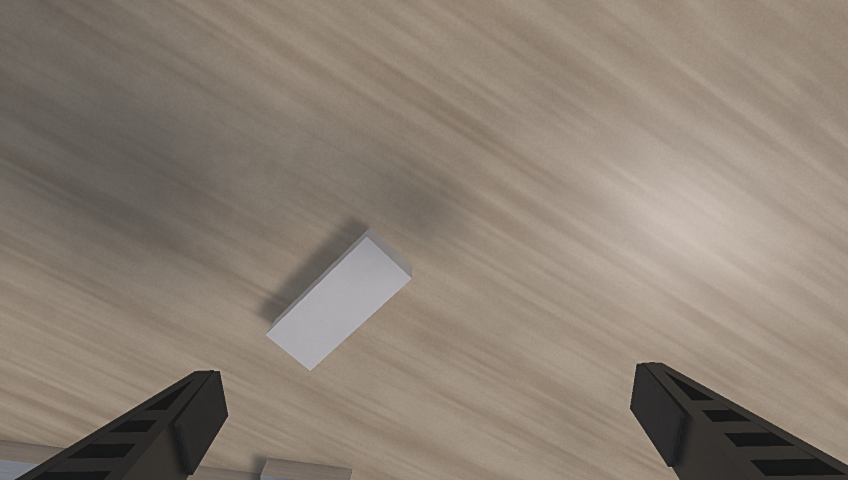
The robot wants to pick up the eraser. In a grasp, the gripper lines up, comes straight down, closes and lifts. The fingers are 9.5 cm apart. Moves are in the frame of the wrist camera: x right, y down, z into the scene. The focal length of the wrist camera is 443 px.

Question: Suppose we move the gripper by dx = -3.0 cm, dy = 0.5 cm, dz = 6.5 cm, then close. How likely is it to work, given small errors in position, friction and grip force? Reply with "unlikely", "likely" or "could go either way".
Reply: unlikely

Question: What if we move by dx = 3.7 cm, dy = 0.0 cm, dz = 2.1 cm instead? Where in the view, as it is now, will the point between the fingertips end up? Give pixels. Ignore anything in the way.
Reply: [558, 364]

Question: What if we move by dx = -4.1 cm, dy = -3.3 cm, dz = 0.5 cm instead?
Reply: [260, 246]
